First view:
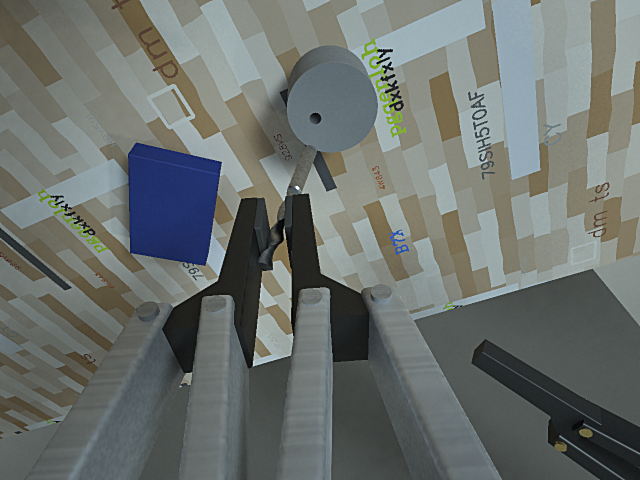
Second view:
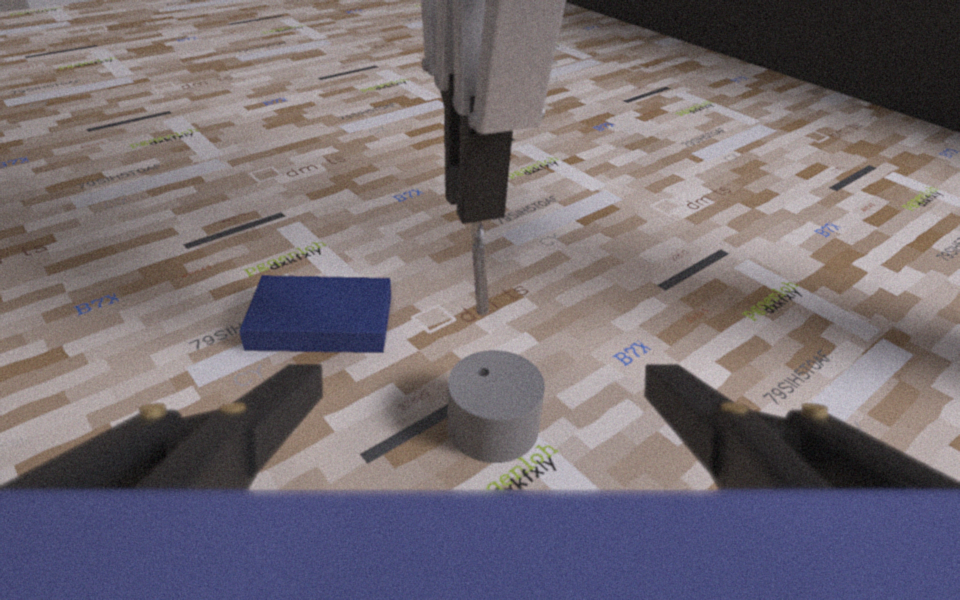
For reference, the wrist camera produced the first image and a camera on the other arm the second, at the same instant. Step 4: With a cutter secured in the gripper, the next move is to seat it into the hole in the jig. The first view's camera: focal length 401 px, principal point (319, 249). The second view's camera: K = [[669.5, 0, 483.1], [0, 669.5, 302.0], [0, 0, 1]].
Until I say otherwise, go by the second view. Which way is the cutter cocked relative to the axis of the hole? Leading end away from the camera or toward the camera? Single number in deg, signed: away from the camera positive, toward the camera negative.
-11
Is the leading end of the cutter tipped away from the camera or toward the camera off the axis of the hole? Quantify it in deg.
Toward, 11°
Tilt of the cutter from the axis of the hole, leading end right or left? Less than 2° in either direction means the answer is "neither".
Right
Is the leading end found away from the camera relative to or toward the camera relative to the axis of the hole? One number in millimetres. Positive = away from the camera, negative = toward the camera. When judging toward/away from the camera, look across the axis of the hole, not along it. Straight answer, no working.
+3
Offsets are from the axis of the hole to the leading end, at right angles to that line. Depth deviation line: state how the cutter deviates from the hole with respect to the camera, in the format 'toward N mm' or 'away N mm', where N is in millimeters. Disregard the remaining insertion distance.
away 3 mm
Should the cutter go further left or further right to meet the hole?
right
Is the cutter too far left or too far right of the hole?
left
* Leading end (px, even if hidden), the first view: (310, 150)
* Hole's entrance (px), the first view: (315, 118)
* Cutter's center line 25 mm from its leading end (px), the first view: (297, 183)
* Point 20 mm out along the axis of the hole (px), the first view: (317, 137)
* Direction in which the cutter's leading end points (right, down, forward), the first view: [0.18, -0.66, 0.73]
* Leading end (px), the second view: (482, 313)
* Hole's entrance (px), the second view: (483, 371)
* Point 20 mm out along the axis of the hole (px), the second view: (485, 337)
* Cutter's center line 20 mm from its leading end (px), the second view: (480, 269)
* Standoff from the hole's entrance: 31 mm
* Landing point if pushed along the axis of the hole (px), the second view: (480, 367)
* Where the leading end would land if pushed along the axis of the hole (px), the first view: (308, 119)
